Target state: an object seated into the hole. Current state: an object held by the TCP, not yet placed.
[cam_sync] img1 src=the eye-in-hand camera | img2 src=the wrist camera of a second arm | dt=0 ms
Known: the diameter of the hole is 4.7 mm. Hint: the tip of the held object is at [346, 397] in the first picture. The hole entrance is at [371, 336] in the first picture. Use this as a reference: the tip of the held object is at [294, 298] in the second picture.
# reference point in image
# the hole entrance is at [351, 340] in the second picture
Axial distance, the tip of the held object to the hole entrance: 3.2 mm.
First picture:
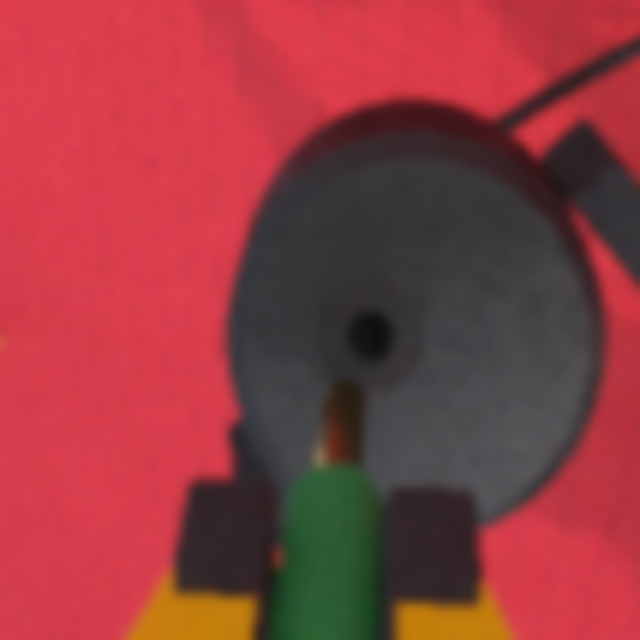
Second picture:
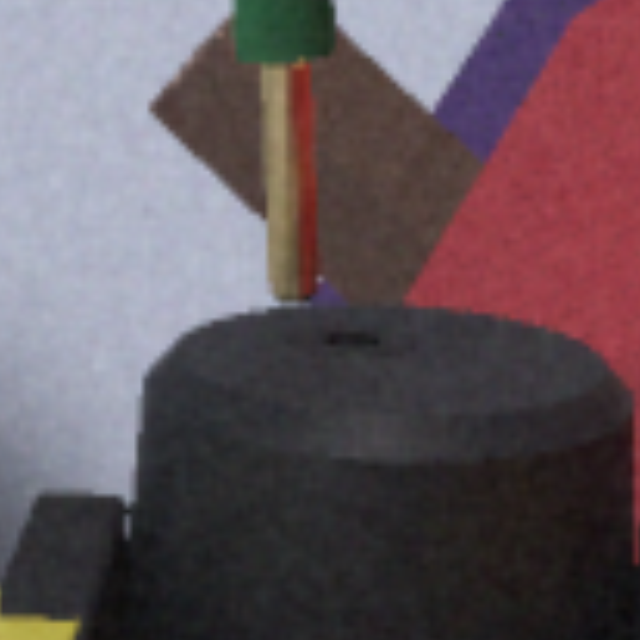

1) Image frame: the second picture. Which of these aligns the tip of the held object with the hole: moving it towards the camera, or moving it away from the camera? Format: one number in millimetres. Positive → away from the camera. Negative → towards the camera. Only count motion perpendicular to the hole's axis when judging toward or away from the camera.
1.6
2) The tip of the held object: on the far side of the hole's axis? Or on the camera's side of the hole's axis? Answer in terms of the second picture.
camera's side
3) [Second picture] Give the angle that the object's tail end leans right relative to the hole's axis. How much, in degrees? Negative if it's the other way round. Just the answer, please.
-6.3
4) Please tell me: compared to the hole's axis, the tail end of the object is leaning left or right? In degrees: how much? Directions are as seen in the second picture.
6.3 degrees left
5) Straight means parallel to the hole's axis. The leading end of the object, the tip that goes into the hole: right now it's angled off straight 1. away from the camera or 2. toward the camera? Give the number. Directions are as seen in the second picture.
1
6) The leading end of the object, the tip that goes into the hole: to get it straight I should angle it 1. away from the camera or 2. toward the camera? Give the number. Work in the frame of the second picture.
2
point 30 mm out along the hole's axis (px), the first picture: [371, 474]
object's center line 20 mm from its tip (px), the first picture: [333, 530]
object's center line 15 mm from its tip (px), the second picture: [287, 94]
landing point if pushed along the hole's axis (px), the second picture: [292, 343]
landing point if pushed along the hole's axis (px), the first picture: [346, 384]
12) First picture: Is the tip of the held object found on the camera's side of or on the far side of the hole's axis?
far side
